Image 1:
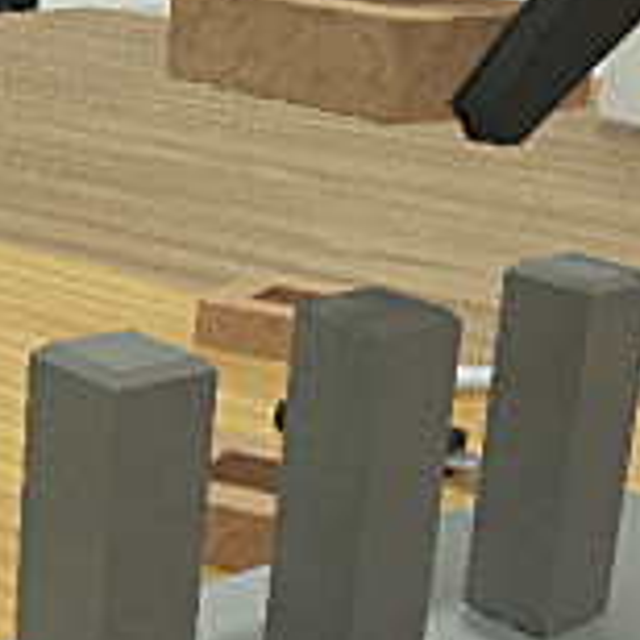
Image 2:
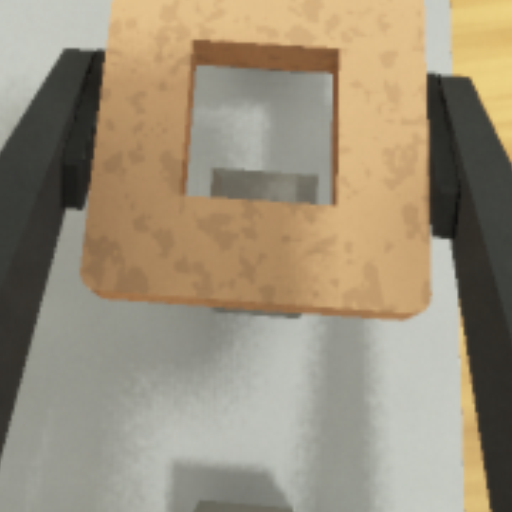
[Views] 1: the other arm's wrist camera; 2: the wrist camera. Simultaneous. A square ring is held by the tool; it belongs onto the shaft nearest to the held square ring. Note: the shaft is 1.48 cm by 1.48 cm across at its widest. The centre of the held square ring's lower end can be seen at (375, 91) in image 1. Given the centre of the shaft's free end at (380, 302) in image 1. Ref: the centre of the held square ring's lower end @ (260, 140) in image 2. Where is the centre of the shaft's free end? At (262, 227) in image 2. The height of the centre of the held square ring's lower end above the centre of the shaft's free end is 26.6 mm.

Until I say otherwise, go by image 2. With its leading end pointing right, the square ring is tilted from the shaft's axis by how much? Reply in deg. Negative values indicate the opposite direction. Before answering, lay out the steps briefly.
Leading end at (260, 140)
10 mm back along its center line: (262, 121)
If it were straight, that would be at (262, 121)
The difference has a component of 0.1 px right
At about 9.09 px/mm, that's 0.1 / 9.09 = 0.0 mm
Its top leans asin(0.0 / 10) = 0° that way
=> 0
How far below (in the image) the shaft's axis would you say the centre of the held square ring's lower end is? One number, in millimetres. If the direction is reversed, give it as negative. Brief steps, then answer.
Leading end at (260, 140), shaft at (262, 227)
Gap along the axis ≈ 26.6 mm
Pushed straight on, it lands at (258, 179)
Its miss has a component of 47.3 px up in the image
Scale that way ≈ 7.82 px/mm
Offset = 47.3 / 7.82 = 6.0 mm
=> -6.0
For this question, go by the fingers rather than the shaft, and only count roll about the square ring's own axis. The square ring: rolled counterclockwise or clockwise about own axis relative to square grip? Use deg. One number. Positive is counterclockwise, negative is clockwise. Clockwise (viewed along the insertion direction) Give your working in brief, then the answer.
Across its leading end, its midline runs from (109, 130) to (414, 150)
Square in the fingers, that would run from (109, 128) to (414, 151)
So it's rolled about 0°
=> 0
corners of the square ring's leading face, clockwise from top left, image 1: (159, 75), (363, 63), (593, 107), (390, 126)
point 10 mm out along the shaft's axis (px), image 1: (388, 223)
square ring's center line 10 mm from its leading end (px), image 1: (383, 5)
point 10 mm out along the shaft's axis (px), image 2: (263, 216)
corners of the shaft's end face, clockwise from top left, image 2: (222, 177), (307, 184), (304, 278), (215, 271)
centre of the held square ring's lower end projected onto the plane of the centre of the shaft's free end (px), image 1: (352, 309)
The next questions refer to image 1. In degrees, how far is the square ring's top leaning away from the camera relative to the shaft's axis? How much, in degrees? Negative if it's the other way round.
0
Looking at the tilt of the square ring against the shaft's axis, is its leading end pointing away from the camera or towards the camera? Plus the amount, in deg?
0°
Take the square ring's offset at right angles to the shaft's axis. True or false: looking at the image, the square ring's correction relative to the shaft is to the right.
True
